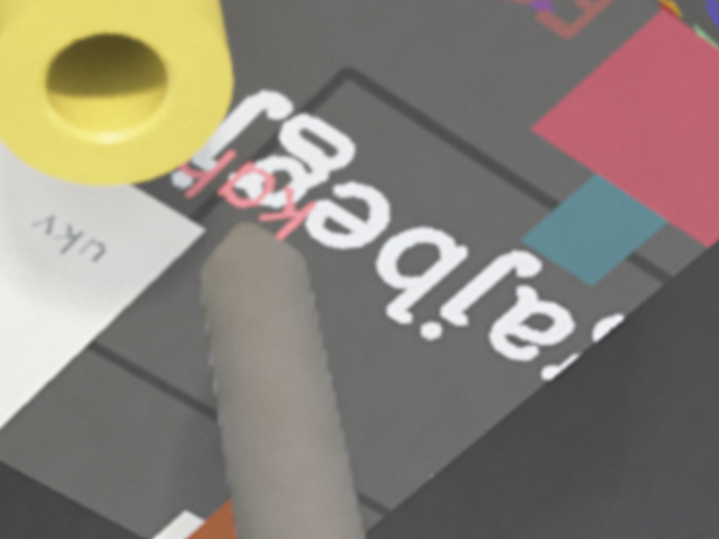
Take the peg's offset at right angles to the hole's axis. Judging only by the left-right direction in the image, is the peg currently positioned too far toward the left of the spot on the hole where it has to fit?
No
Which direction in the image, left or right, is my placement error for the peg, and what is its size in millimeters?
Right, 8 mm
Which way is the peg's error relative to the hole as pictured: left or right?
Right
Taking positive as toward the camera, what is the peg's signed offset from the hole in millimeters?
-12 mm
